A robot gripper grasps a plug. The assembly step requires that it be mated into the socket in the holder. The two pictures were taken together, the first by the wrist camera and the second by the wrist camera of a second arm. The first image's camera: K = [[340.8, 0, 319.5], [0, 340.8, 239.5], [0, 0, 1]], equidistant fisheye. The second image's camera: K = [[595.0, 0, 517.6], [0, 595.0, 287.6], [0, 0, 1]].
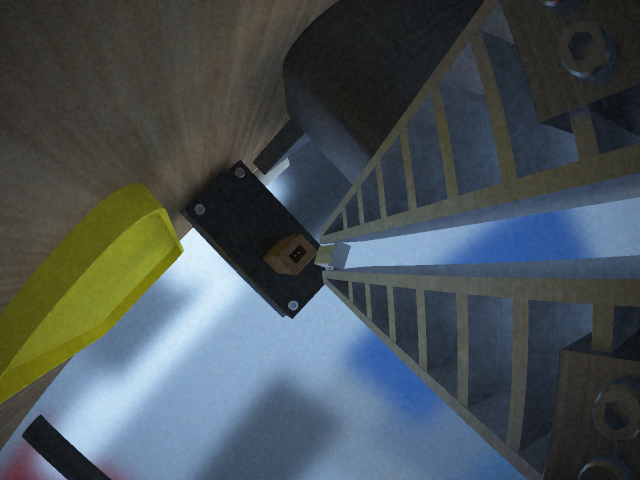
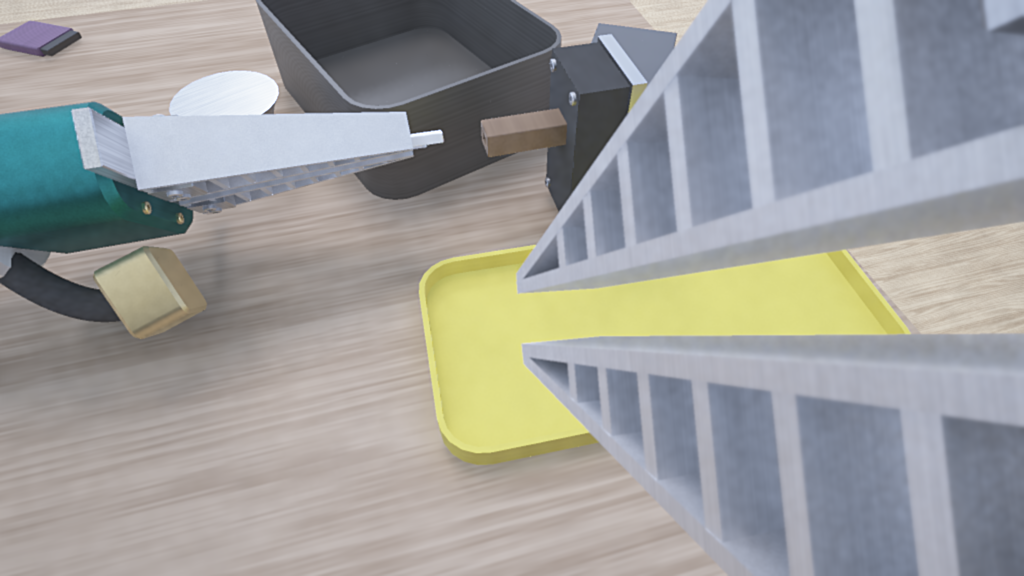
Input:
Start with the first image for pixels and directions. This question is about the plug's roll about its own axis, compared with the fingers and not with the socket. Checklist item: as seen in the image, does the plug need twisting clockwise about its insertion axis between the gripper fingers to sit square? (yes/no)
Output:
No

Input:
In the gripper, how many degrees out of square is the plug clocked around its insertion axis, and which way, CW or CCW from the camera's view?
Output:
23° CW

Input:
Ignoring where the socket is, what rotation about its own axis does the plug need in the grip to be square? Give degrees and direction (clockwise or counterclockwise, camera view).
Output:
23° counterclockwise

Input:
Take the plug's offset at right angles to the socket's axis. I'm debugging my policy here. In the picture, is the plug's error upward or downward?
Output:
Downward

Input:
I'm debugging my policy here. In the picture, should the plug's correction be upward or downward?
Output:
Upward

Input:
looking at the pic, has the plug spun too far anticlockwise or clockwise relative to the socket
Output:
anticlockwise

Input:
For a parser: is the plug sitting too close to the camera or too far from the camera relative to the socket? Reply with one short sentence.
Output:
It is too far from the camera.
